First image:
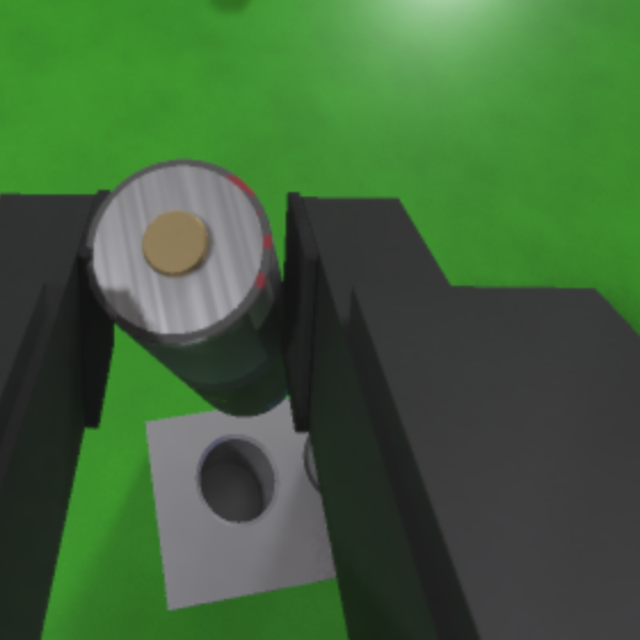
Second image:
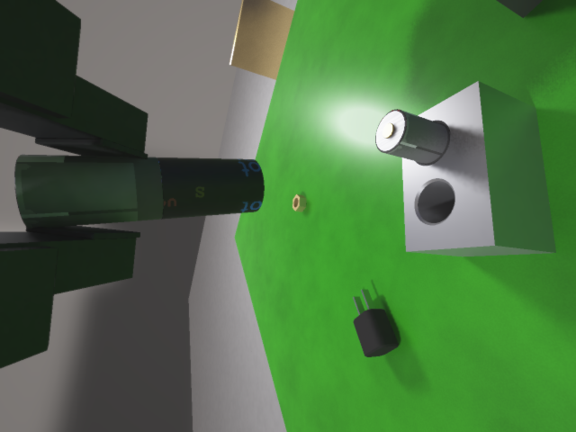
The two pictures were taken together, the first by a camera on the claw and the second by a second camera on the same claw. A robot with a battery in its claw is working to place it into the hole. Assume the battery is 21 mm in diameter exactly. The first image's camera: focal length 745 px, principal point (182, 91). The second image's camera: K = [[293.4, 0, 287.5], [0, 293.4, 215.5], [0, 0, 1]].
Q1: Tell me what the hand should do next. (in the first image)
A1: Tilt the battery's tail end 11° to the right and 6° toward the top of the picture, pivoting on its tip. Shift the battery 5.6 mm to the right and 8.4 mm toward the bottom of the picture. Then slide it straight in.
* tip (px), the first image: (243, 357)
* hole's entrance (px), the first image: (237, 479)
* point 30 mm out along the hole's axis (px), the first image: (246, 461)
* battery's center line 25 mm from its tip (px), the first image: (227, 330)
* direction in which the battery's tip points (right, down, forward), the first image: [0.17, 0.48, 0.86]
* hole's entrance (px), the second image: (433, 201)
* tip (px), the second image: (253, 185)
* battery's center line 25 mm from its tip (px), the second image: (189, 187)
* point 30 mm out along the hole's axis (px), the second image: (387, 193)
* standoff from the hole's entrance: 91.1 mm
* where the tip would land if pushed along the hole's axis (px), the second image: (418, 213)
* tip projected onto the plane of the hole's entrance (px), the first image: (217, 446)
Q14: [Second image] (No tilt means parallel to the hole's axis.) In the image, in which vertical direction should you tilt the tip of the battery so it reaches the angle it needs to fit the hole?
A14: Down
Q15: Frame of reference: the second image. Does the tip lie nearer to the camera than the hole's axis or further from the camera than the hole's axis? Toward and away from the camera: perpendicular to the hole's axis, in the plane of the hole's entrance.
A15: further
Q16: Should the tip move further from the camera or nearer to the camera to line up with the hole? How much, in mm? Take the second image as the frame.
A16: 7.3 mm nearer
